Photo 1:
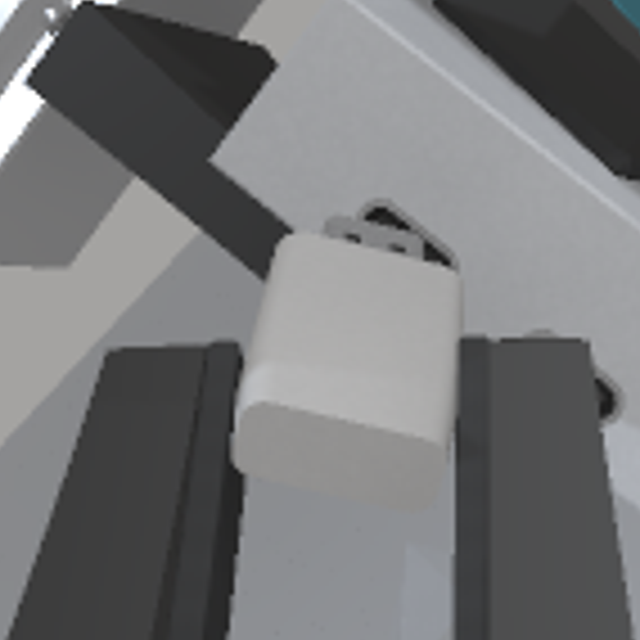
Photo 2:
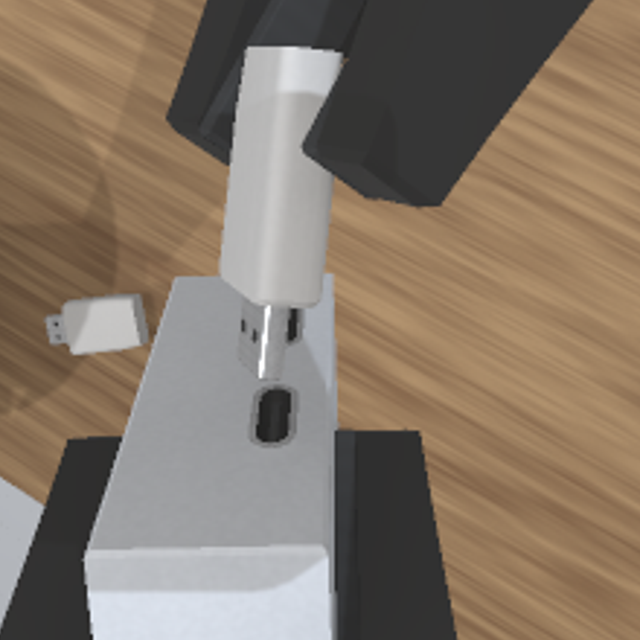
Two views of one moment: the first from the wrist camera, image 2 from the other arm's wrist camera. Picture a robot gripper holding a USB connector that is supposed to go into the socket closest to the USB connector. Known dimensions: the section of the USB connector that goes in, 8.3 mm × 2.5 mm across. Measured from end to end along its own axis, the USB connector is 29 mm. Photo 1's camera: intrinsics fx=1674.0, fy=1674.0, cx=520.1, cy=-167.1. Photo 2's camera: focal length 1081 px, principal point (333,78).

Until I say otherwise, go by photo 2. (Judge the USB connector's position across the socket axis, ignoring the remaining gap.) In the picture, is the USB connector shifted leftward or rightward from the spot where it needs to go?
It's shifted leftward.

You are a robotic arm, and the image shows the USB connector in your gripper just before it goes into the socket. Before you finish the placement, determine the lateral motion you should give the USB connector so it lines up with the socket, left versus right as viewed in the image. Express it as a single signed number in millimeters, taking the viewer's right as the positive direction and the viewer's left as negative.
+1.2 mm

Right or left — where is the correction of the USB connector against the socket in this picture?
Right

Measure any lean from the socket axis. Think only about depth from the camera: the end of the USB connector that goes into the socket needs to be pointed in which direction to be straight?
Away from the camera

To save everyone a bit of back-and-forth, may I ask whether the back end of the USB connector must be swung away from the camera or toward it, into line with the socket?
Toward

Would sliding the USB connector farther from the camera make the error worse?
No

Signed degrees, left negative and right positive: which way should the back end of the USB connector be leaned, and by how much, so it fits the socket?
-9°
